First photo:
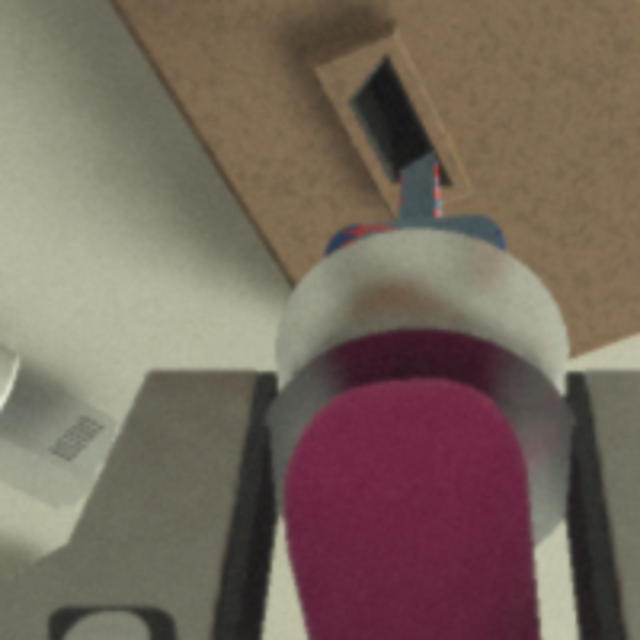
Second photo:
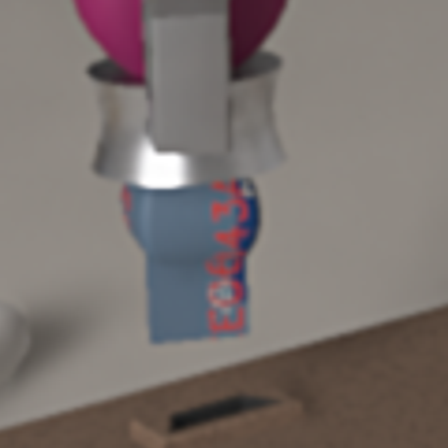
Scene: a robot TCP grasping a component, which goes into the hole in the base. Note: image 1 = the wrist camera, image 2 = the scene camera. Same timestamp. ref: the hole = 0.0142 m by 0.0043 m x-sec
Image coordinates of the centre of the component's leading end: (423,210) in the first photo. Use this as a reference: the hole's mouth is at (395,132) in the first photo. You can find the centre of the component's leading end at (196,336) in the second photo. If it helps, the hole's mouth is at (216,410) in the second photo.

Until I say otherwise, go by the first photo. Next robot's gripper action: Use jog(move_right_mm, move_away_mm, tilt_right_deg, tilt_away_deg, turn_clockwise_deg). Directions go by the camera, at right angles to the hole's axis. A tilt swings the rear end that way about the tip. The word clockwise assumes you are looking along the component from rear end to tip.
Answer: jog(-1.6, -1.8, 5, 3, -17)
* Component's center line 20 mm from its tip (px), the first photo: (422,344)
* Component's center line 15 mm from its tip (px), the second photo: (191,217)
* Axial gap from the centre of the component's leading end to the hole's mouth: 10.8 mm
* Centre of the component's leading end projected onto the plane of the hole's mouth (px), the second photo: (204,417)
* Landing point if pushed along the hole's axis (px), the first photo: (414,147)

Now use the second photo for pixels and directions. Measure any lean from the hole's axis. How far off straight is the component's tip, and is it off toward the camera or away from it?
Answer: 5°, toward the camera
